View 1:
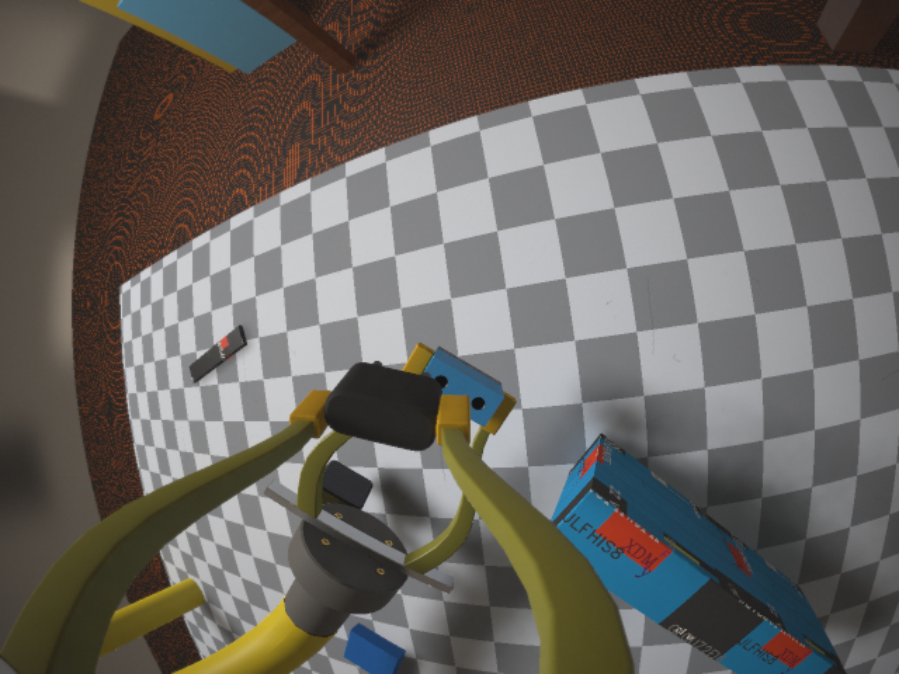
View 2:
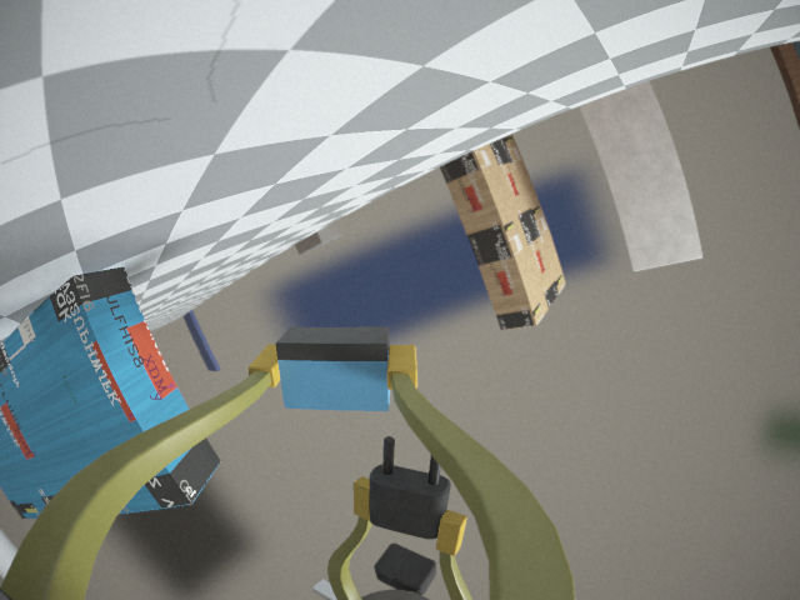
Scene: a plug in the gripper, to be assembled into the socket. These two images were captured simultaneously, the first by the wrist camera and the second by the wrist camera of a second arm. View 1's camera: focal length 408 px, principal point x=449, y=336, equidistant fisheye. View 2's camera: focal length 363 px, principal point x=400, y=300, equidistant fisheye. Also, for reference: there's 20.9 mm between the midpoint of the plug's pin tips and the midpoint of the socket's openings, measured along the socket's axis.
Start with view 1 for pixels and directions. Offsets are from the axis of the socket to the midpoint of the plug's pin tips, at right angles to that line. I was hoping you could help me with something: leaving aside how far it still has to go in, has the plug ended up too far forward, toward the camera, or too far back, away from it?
forward
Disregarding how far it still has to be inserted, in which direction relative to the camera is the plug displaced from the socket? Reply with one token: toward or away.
toward
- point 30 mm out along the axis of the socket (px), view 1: x=456, y=417
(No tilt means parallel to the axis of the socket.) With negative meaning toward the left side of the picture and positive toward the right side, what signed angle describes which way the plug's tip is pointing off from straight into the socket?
-3°
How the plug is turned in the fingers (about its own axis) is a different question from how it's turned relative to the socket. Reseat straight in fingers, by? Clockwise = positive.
-12°
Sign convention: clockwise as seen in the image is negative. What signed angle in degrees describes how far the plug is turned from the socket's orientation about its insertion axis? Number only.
18
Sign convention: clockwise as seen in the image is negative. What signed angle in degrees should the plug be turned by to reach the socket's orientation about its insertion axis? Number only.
-18
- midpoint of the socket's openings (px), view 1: x=459, y=392
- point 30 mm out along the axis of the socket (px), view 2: x=345, y=464
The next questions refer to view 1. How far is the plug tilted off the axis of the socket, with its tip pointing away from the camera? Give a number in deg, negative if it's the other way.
-4
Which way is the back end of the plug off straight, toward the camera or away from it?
Away from the camera, by 4°.
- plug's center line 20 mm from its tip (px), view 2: x=409, y=483
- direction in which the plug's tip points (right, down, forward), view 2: [0.05, -0.98, -0.18]
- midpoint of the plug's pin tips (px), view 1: x=401, y=371
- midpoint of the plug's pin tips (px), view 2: x=412, y=443
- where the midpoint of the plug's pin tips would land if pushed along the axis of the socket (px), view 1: x=410, y=359
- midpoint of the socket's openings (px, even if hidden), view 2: x=339, y=398
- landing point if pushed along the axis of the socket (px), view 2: x=413, y=396
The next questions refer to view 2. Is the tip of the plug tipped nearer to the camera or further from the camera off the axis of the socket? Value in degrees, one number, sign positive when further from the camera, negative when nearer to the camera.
3
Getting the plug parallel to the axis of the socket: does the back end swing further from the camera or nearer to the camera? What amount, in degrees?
3° further
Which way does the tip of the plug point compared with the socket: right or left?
Right
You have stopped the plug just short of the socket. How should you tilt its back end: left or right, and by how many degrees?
Right, 4°
